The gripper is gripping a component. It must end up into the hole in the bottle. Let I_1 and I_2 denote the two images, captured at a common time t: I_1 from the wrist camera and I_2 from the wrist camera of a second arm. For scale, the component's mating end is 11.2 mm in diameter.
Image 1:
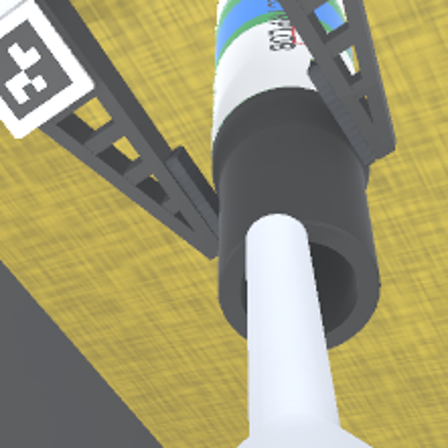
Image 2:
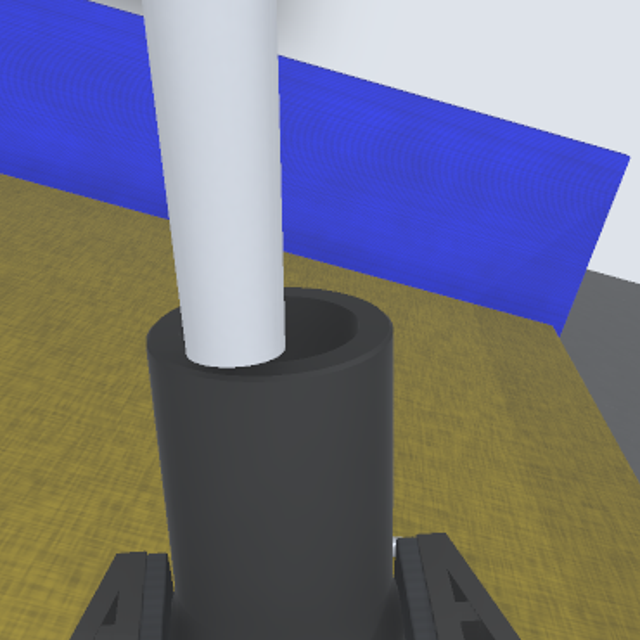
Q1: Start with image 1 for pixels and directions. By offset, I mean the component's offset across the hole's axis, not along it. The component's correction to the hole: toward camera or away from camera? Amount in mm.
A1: Away from camera, 11 mm.
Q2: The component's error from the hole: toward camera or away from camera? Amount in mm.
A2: Toward camera, 11 mm.
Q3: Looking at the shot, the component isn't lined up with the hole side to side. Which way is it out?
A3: Left
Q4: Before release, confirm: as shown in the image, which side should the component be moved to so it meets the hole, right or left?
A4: Right
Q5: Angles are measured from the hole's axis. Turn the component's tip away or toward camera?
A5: away
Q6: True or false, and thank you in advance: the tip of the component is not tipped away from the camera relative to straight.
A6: True
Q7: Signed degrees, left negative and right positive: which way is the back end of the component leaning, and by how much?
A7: +2°
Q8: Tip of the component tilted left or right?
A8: Left
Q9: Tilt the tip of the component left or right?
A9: Right
